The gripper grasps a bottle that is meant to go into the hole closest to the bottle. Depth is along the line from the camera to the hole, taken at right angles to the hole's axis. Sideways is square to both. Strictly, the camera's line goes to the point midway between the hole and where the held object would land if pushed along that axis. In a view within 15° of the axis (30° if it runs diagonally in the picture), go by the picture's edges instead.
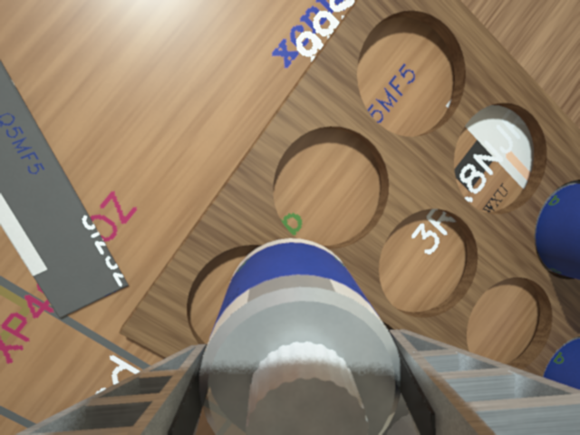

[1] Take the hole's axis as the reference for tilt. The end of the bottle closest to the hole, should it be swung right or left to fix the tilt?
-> It should be swung left.
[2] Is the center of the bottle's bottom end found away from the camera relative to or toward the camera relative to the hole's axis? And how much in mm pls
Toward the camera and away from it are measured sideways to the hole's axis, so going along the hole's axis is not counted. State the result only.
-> 1.2 mm toward
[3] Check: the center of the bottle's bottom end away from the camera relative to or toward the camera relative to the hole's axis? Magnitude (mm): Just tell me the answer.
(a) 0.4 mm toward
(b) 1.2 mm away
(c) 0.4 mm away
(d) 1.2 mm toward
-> d
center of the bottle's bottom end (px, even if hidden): [291, 298]
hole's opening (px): [250, 305]
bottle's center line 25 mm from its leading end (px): [295, 334]
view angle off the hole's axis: 21.8 degrees
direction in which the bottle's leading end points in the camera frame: [-0.04, -0.15, 0.99]
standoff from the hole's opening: 15.3 mm
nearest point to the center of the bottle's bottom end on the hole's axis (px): [257, 322]
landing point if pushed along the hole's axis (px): [280, 284]
